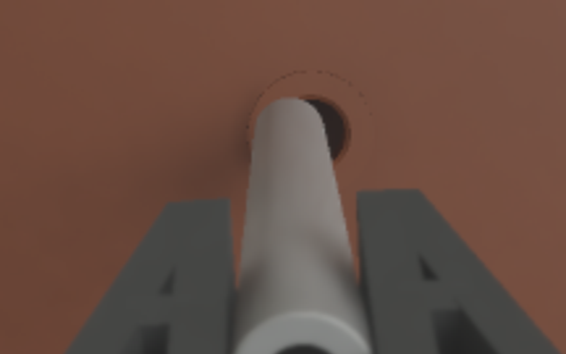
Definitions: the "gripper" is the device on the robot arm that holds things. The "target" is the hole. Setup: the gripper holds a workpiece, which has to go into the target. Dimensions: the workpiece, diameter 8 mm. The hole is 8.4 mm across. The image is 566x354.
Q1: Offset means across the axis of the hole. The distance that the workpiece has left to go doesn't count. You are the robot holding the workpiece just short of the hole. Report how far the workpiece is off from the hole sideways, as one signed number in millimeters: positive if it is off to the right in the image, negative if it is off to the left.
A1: -2.7 mm

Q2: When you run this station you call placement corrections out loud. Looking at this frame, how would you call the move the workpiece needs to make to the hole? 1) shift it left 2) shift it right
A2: 2

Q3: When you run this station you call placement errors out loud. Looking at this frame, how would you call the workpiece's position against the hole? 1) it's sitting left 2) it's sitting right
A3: 1

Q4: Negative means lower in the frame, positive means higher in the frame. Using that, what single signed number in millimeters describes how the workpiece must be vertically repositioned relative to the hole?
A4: -0.9 mm

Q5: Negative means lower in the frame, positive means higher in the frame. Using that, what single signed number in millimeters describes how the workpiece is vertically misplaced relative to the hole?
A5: +0.9 mm

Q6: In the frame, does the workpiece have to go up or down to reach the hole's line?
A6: It has to go down in the frame.

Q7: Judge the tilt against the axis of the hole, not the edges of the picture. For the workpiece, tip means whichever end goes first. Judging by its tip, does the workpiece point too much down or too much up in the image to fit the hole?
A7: up
